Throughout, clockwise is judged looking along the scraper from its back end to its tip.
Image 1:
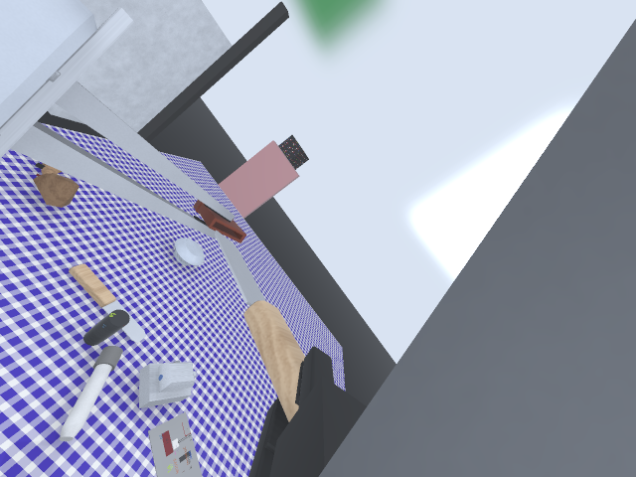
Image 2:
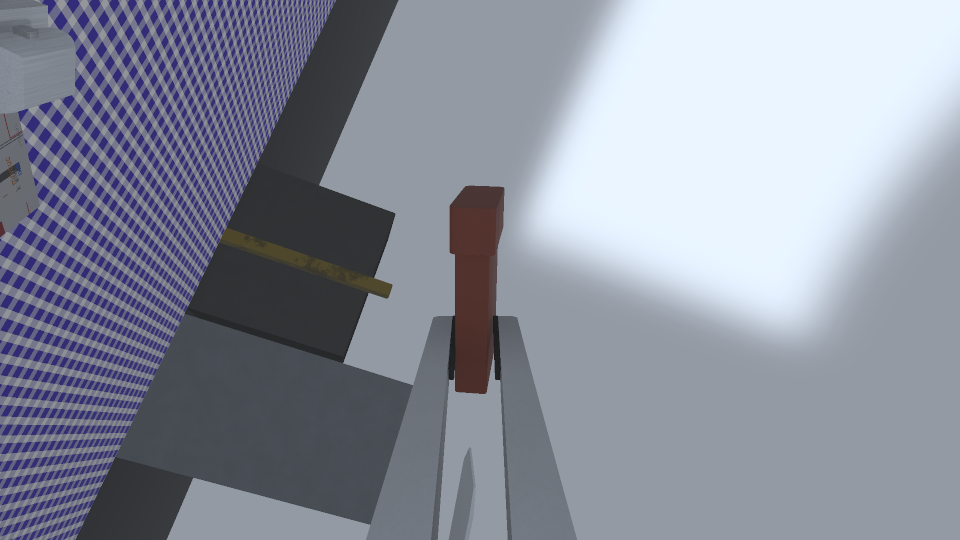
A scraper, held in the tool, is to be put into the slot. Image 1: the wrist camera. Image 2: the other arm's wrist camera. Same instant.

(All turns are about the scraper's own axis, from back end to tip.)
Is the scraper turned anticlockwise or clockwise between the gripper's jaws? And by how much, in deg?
clockwise, 12 degrees
